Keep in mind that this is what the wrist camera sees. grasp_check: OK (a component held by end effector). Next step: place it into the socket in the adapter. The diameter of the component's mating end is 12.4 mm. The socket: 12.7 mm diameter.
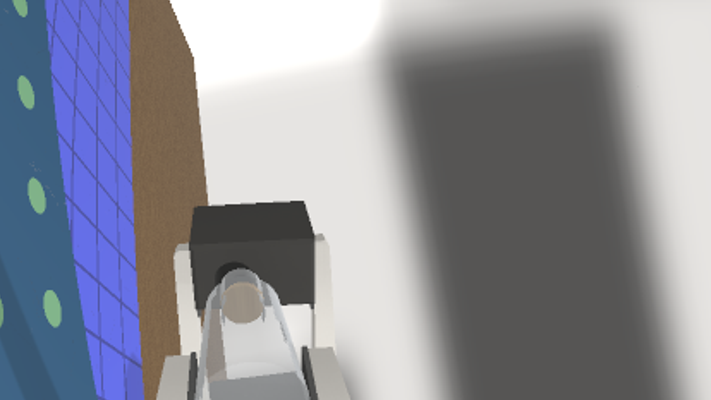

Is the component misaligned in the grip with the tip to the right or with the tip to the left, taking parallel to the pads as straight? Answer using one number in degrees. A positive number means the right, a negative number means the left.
-1
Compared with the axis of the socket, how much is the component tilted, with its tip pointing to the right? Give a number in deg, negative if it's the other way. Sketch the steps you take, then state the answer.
Tip at (240, 286)
50 mm back along its center line: (249, 376)
If it were straight, that would be at (244, 385)
The difference has a component of 4.7 px to the right
At about 4.16 px/mm, that's 4.7 / 4.16 = 1.1 mm
Its rear end leans asin(1.1 / 50) = 1° that way, so its tip points to the left
Answer: -1
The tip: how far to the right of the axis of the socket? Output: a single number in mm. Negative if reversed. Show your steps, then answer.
Tip at (240, 286), socket at (234, 279)
Gap along the axis ≈ 6.2 mm
Pushed straight in, it lands at (240, 276)
Its miss has a component of 6.4 px to the right
Scale that way ≈ 3.15 px/mm
Offset = 6.4 / 3.15 = 2.0 mm
Answer: 2.0
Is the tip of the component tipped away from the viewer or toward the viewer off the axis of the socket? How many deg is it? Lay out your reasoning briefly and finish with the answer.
Tip at (240, 286)
50 mm back along its center line: (249, 376)
If it were straight, that would be at (244, 385)
The difference has a component of 9.2 px toward the viewer
At about 3.3 px/mm, that's 9.2 / 3.3 = 2.8 mm
Its rear end leans asin(2.8 / 50) = 3° that way, so its tip points away from the viewer
Answer: 3° away
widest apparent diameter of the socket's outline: 40 px
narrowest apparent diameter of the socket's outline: 35 px
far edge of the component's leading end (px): (241, 303)
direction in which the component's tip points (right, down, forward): [-0.05, -0.48, 0.88]
